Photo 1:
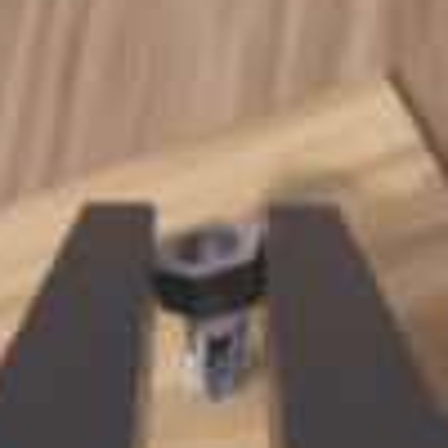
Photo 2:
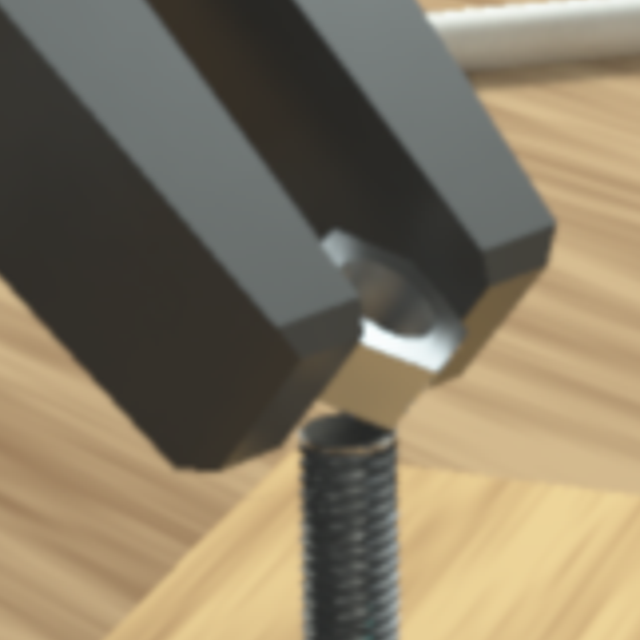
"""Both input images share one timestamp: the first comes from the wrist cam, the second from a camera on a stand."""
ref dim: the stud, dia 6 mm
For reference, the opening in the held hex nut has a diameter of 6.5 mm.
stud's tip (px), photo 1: [216, 307]
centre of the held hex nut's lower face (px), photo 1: [216, 294]
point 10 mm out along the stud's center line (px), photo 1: [217, 257]
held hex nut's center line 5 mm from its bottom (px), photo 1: [206, 247]
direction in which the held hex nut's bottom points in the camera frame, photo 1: [0.18, 0.87, 0.46]
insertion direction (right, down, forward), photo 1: [0.00, 0.49, 0.87]
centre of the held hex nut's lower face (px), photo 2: [340, 361]
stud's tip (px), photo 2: [347, 429]
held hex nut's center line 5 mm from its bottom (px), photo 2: [384, 300]
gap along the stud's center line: 4.0 mm
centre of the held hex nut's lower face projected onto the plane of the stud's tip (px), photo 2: [341, 426]
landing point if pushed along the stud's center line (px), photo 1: [215, 313]
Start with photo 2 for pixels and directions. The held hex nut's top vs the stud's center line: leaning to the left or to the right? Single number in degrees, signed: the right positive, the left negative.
+31
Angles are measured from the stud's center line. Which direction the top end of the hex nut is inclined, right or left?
It is inclined to the right.
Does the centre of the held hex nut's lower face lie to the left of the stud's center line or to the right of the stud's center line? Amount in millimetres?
left, 0.4 mm
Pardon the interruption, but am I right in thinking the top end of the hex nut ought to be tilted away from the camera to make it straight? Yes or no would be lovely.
Yes
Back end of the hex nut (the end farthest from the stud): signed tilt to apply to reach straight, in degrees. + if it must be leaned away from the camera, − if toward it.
16°
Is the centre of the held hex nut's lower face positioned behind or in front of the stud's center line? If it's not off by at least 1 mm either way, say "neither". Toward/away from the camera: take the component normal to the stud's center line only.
neither
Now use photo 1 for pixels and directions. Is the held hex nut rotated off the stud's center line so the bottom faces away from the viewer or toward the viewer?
toward
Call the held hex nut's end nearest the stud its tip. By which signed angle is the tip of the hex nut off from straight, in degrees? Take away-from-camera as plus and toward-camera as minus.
-33°
